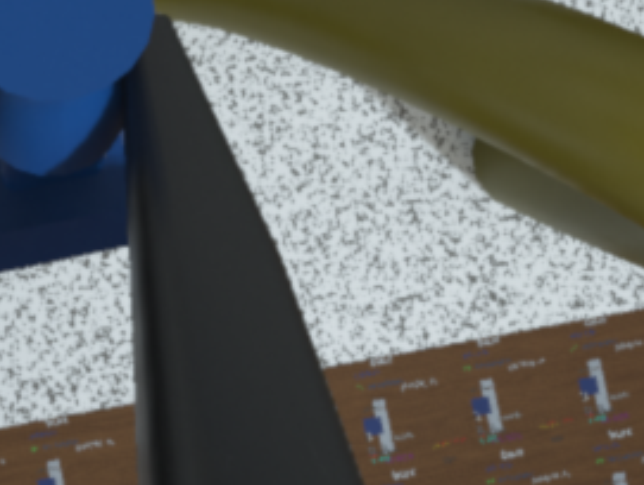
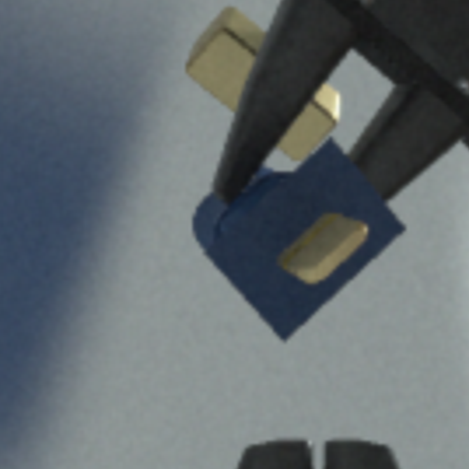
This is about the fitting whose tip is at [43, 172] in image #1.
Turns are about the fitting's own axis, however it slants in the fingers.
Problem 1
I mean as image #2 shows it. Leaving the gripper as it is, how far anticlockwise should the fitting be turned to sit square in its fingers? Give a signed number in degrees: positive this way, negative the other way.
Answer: 11.1
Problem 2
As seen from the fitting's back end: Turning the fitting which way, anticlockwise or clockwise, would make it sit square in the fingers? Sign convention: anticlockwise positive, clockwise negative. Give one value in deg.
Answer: -11.1
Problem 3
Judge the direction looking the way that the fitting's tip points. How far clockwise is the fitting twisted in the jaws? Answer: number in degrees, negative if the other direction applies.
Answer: -11.1
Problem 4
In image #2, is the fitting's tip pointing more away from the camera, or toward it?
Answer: toward
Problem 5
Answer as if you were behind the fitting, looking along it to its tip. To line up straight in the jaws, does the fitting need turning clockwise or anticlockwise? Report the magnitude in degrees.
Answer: 11.1° clockwise
